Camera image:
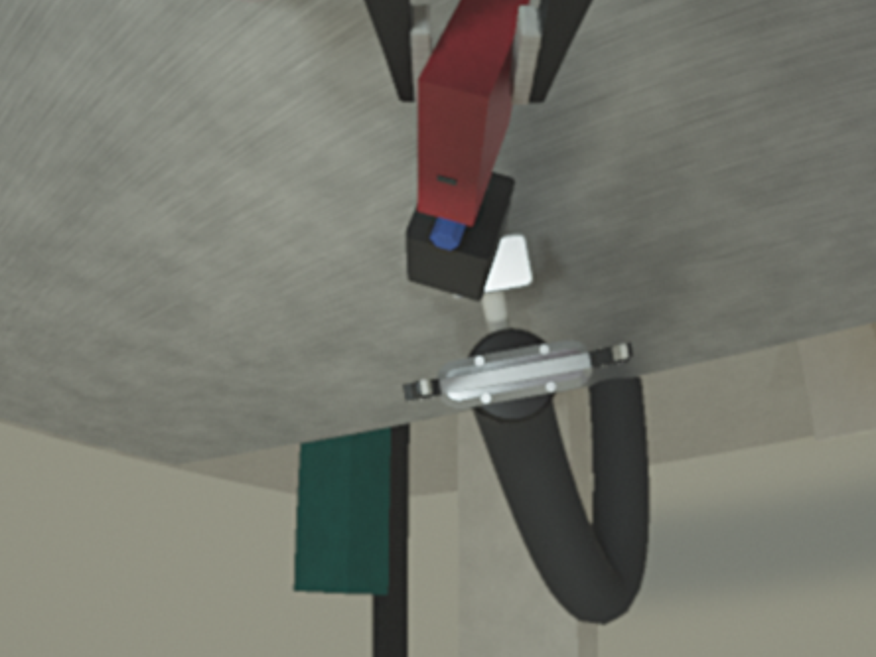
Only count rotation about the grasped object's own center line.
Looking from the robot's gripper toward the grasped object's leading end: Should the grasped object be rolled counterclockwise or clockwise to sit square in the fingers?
counterclockwise
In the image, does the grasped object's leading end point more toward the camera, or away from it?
away
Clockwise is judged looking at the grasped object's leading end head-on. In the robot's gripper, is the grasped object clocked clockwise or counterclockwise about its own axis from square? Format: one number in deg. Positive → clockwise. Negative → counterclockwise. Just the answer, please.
-18
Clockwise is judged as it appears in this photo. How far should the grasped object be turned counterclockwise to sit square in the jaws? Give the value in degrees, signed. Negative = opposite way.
18
